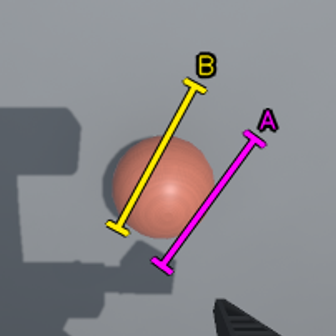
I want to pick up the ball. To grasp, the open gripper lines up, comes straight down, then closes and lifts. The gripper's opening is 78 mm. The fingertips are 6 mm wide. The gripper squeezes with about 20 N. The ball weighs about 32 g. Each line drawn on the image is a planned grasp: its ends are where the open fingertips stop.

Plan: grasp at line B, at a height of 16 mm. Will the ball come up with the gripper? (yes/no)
yes
